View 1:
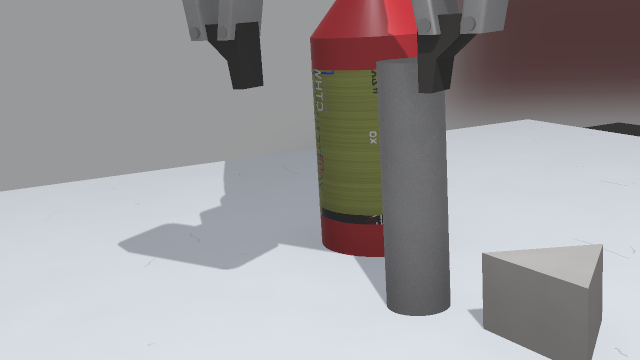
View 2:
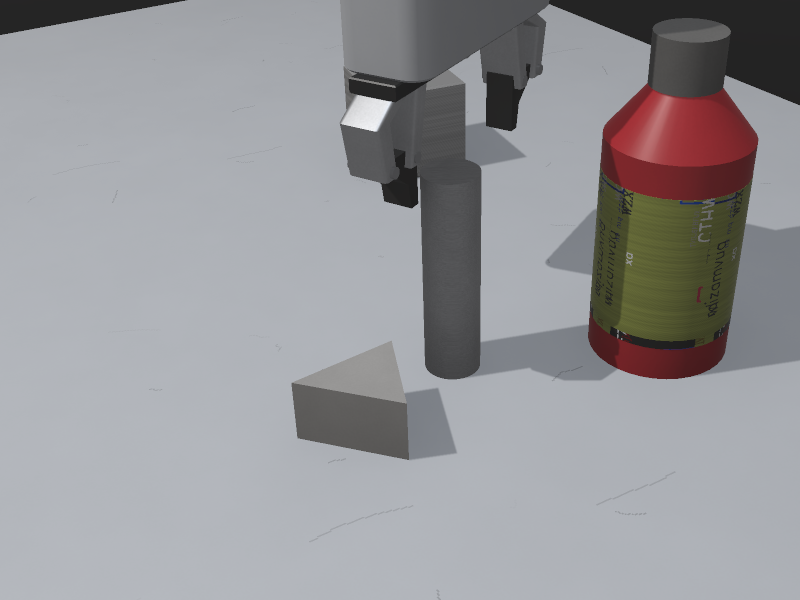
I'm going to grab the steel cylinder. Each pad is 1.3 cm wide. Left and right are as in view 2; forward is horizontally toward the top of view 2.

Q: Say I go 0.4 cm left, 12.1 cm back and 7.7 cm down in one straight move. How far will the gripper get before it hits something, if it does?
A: About 7.2 cm
